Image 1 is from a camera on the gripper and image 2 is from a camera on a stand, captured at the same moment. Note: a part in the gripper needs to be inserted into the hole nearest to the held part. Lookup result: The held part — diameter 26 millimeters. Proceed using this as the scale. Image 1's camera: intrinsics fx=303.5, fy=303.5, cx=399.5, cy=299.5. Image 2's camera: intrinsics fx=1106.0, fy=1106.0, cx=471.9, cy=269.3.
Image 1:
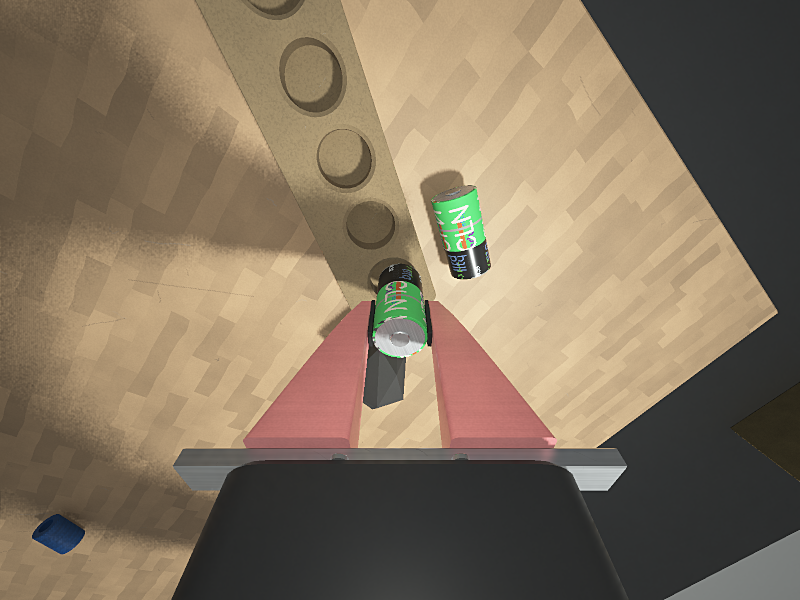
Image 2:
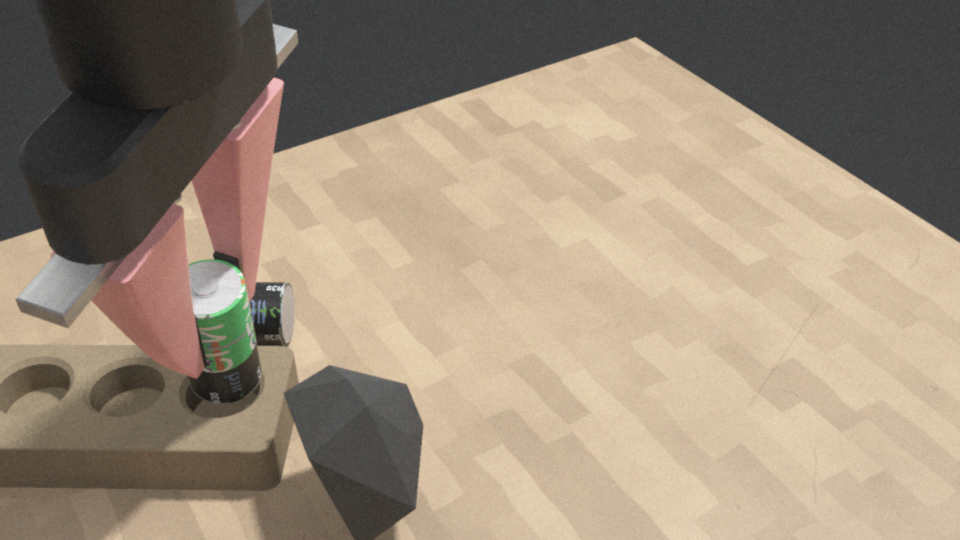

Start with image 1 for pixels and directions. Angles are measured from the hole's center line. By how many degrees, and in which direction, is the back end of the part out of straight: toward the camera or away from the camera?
4°, away from the camera
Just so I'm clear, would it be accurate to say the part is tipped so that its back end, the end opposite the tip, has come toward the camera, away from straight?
No
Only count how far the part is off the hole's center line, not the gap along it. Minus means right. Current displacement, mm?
-4 mm
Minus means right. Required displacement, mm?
4 mm
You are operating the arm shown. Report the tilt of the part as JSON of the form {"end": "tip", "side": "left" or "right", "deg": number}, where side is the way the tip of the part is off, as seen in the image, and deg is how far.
{"end": "tip", "side": "right", "deg": 9}
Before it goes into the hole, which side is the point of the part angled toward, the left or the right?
It's angled toward the right.
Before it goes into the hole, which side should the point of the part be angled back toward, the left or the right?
It should be angled back toward the left.
